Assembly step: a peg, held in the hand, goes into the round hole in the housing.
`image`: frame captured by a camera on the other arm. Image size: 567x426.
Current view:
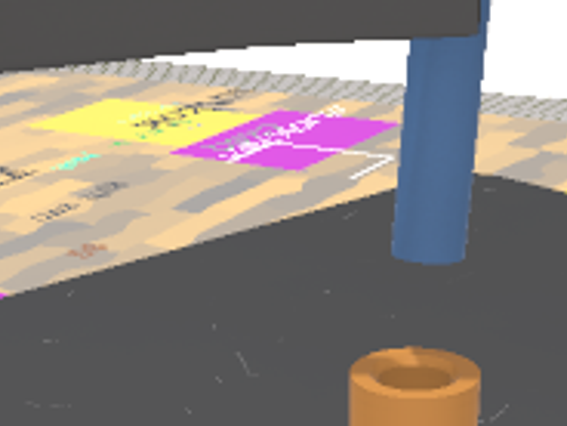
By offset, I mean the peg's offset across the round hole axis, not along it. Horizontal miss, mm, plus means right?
1 mm
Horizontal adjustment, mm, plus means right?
-1 mm
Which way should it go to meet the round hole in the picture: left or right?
Left
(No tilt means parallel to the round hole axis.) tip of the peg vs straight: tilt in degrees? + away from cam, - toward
-5°
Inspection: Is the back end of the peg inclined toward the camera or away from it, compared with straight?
The back end is inclined 5° away from the camera.
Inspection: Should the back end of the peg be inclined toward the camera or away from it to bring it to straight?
The back end should be inclined 5° toward the camera.
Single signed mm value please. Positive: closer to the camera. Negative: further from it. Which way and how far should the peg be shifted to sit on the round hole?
9
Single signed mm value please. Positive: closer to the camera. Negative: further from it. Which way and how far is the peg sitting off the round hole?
-9
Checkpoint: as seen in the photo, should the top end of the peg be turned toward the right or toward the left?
left
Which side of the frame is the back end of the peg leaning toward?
Right
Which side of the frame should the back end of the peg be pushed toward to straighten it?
Left
